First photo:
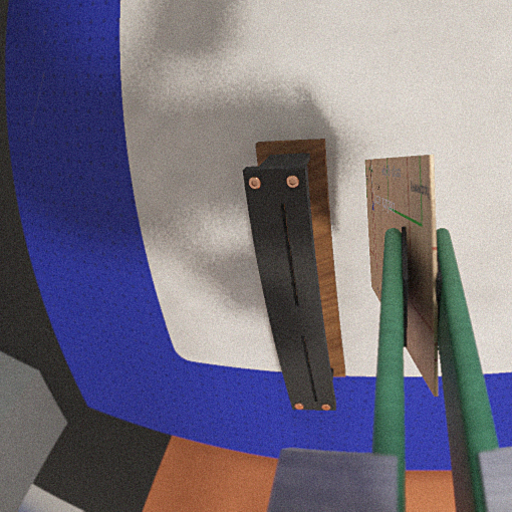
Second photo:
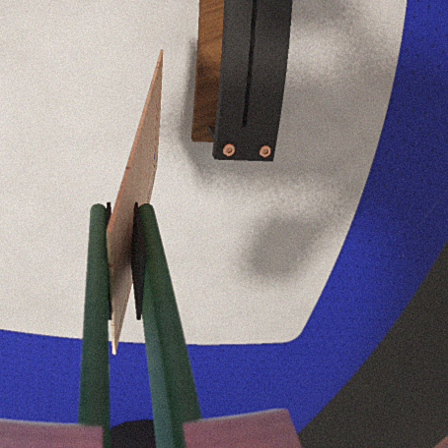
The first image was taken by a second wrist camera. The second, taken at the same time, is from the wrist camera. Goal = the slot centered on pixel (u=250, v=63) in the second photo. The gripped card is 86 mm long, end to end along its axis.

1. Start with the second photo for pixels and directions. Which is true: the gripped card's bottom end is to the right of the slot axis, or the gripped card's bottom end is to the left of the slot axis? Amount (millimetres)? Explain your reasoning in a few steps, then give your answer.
Tip at (159, 113), slot at (250, 63)
Gap along the axis ≈ 8.6 mm
Pushed straight in, it lands at (157, 107)
Its miss has a component of 90.4 px to the left
Scale that way ≈ 2.38 px/mm
Offset = 90.4 / 2.38 = 38.0 mm
Final answer: 38.0 mm left

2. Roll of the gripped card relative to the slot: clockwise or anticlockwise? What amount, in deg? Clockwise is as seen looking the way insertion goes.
0 degrees

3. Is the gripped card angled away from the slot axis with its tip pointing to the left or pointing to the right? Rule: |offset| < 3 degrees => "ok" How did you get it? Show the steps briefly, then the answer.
Tip at (159, 113)
50 mm back along its center line: (139, 201)
If it were straight, that would be at (174, 163)
The difference has a component of 32.2 px to the left
At about 3.58 px/mm, that's 32.2 / 3.58 = 9.0 mm
Its rear end leans asin(9.0 / 50) = 10° that way, so its tip points to the right
Final answer: Right

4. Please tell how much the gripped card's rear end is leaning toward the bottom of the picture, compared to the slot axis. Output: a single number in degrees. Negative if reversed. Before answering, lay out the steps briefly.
Tip at (159, 113)
50 mm back along its center line: (139, 201)
If it were straight, that would be at (174, 163)
The difference has a component of 42.7 px toward the bottom of the picture
At about 3.23 px/mm, that's 42.7 / 3.23 = 13.2 mm
Its rear end leans asin(13.2 / 50) = 15° that way, so its tip points toward the top of the picture
Final answer: +15

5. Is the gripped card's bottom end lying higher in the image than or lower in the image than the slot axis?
Lower

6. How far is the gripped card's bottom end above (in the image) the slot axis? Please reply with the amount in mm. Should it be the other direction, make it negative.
-20.6
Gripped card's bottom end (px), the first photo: (369, 224)
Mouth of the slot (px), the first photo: (289, 258)
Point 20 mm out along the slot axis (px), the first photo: (280, 282)
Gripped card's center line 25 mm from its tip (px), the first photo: (380, 235)
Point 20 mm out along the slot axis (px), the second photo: (267, 72)
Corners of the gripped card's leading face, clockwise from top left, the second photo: (160, 52), (163, 52), (157, 164), (155, 164)
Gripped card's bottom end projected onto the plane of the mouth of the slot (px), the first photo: (369, 216)

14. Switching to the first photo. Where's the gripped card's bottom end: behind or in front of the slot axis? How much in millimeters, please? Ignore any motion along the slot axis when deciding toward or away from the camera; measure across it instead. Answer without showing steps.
30.6 mm in front

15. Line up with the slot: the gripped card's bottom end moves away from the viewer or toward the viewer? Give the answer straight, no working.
Away

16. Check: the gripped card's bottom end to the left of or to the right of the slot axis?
Right

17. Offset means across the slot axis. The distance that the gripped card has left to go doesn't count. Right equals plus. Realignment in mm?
-30.4 mm
